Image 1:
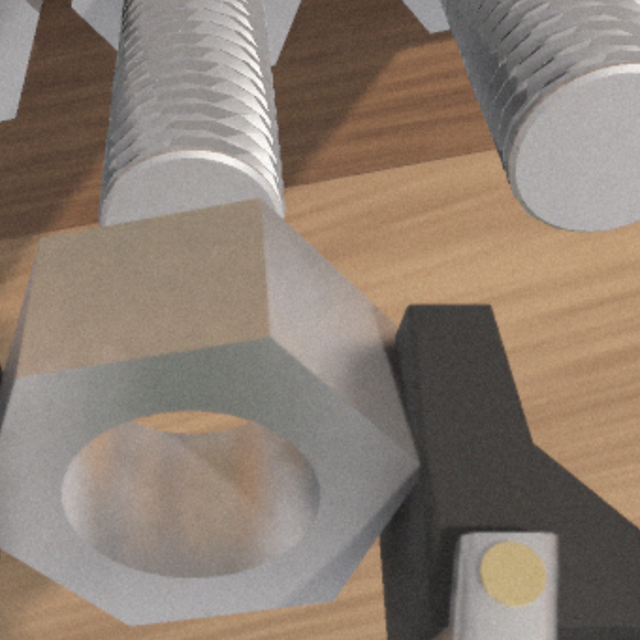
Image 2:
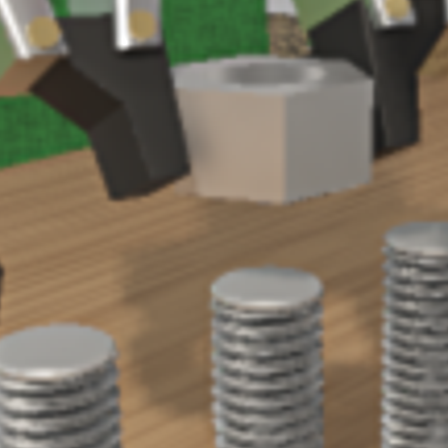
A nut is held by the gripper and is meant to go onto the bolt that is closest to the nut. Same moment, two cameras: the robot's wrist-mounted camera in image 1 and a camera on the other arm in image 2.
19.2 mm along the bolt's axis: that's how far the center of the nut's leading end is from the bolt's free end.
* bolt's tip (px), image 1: [191, 232]
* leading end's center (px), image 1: [191, 356]
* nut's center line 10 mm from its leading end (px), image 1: [191, 436]
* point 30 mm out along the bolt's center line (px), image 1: [190, 445]
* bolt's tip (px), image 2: [266, 283]
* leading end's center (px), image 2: [265, 175]
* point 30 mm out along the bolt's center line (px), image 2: [264, 111]
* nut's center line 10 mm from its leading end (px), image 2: [264, 116]
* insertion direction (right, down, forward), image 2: [0.00, 0.96, 0.28]
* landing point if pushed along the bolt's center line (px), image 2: [267, 284]
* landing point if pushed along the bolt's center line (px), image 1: [192, 230]
